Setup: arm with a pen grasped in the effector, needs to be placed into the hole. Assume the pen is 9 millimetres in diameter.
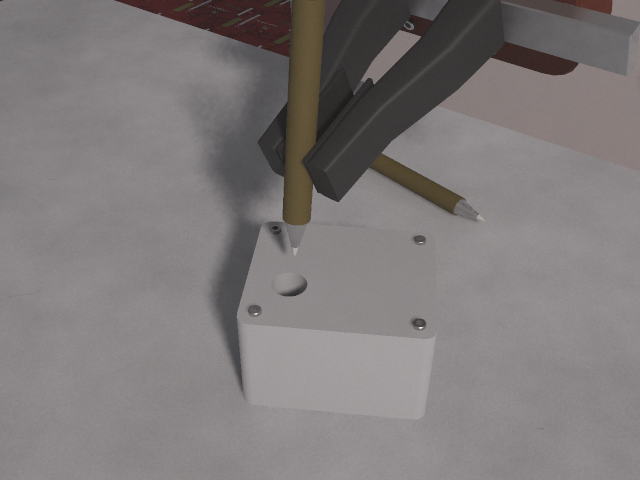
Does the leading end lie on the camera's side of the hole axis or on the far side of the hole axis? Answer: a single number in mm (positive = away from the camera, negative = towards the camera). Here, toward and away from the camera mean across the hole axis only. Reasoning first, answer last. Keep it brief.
Leading end at [294, 254], hole at [289, 284]
Gap along the axis ≈ 8.7 mm
Pushed straight in, it lands at [294, 274]
Its miss has a component of 9.6 px away from the camera
Scale that way ≈ 2.01 px/mm
Offset = 9.6 / 2.01 = 4.8 mm
Answer: 4.8
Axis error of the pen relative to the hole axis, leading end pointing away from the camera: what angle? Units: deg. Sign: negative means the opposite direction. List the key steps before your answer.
If it were straight, the pen would be seen about 50° from end-on
It's seen about 55° from end-on
Its upper end leans 55 - 50 = 5° away from the camera, so its leading end points towards the camera
Answer: -5
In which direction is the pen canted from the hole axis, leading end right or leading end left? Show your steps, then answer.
Leading end at [294, 254]
50 mm back along its center line: [302, 112]
If it were straight, that would be at [292, 119]
The difference has a component of 10.4 px right
At about 3.48 px/mm, that's 10.4 / 3.48 = 3.0 mm
Its upper end leans asin(3.0 / 50) = 3° that way, so its leading end points left
Answer: Left
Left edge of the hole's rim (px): [271, 284]
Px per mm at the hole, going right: 3.0
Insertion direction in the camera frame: [-0.01, 0.78, 0.63]
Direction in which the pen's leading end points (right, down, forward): [-0.06, 0.83, 0.55]
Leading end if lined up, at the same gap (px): [288, 264]
